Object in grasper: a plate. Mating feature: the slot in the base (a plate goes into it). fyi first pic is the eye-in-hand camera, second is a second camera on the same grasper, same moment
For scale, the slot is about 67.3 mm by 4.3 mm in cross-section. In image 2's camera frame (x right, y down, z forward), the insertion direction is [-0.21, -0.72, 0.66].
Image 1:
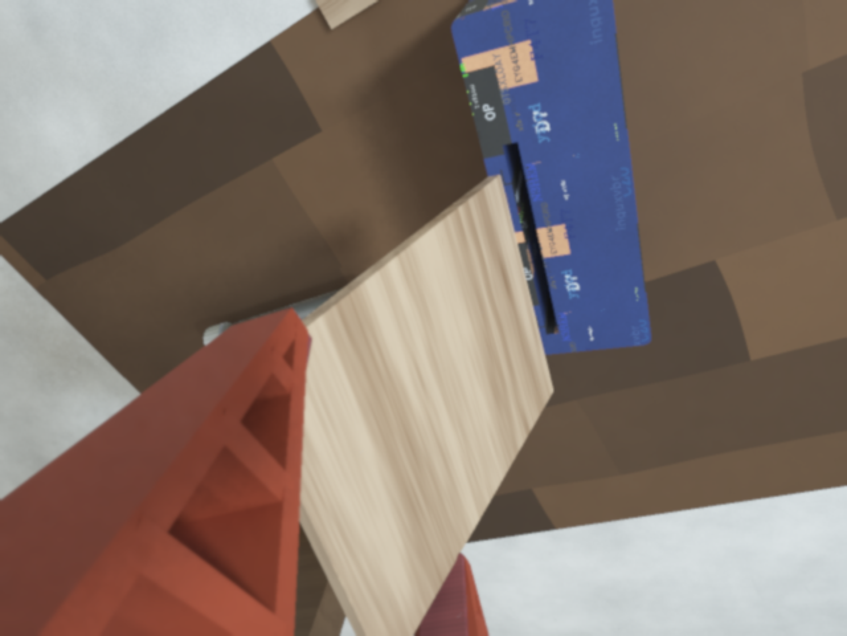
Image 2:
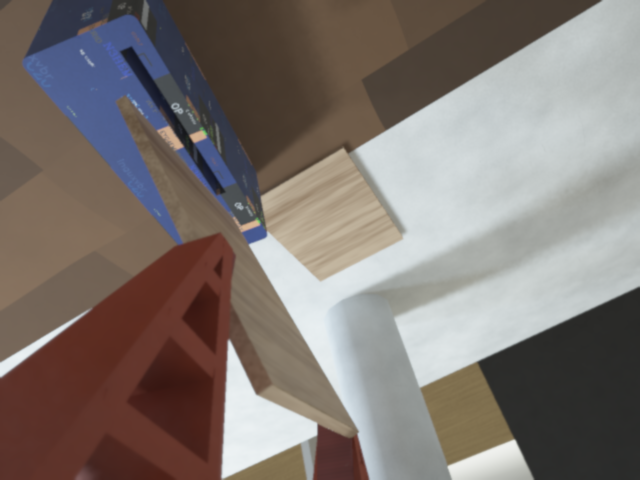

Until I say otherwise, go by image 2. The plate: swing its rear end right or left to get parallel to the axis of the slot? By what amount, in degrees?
Left, 18°

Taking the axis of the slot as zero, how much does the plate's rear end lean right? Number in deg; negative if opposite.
18

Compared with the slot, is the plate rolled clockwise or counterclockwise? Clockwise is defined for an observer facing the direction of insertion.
Counterclockwise

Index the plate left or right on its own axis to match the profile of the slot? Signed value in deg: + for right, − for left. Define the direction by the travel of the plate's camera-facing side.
3

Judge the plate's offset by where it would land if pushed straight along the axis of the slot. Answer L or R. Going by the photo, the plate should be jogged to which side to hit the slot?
L

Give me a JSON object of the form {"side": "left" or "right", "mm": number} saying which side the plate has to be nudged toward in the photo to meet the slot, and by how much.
{"side": "left", "mm": 1.2}
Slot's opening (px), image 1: (533, 247)
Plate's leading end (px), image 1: (523, 291)
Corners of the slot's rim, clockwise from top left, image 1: (502, 145), (517, 141), (559, 333), (546, 334)
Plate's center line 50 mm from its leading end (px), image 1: (439, 394)
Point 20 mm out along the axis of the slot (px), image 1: (529, 283)
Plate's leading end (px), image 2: (184, 169)
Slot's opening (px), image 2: (180, 132)
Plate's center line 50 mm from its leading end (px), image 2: (244, 277)
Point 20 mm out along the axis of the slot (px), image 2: (180, 165)
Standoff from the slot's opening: 23.2 mm
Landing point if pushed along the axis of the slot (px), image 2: (183, 130)
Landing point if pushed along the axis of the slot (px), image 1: (529, 248)

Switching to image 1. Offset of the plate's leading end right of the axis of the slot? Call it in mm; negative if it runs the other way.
-1.3

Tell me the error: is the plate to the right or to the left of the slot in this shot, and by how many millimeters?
To the left, 1.3 millimeters
